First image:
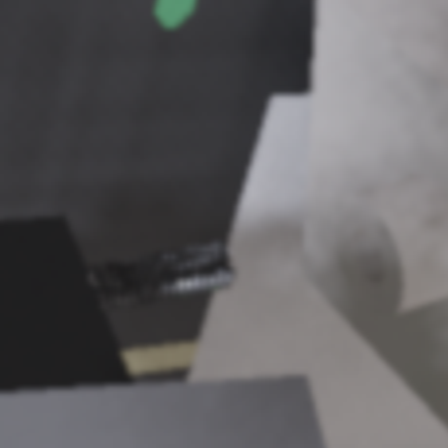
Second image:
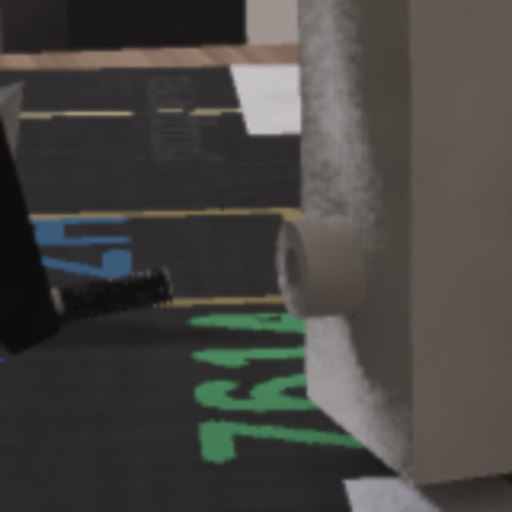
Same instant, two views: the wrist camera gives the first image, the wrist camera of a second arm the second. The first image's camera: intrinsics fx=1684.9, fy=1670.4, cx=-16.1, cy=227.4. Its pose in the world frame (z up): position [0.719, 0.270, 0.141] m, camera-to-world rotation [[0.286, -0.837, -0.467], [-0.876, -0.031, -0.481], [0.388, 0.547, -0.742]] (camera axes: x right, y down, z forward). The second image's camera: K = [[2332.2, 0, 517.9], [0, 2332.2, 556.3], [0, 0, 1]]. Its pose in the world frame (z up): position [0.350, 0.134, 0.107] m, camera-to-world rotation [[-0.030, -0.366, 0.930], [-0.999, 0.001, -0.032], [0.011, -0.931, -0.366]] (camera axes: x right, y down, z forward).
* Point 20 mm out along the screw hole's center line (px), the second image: (143, 285)
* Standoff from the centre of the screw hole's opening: 15.7 mm
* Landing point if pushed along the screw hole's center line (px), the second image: (283, 273)
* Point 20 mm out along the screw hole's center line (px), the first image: (193, 315)
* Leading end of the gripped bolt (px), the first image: (226, 264)
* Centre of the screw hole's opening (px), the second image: (292, 270)
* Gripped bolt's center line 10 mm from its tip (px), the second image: (92, 299)
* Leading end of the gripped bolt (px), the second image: (168, 284)
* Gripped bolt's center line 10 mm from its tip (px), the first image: (130, 282)
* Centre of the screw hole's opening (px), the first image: (367, 256)
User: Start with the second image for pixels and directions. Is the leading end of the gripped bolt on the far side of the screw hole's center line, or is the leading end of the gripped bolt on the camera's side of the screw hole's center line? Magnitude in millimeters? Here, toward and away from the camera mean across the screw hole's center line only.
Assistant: Far side, 4.2 mm
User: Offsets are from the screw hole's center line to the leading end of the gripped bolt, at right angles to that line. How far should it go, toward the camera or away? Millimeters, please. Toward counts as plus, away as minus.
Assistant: +4.2 mm
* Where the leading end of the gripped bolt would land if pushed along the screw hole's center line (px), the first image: (362, 218)
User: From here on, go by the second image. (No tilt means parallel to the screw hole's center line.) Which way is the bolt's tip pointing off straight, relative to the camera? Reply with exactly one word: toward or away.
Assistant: toward
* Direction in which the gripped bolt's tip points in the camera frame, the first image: [0.96, -0.17, 0.21]
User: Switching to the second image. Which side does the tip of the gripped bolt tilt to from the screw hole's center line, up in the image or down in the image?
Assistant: Up
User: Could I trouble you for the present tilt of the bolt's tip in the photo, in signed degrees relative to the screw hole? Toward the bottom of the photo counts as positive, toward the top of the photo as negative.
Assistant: -5.7°
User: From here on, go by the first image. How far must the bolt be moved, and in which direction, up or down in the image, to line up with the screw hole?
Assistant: 3.8 mm down
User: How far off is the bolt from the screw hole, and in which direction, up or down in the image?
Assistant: 3.8 mm up
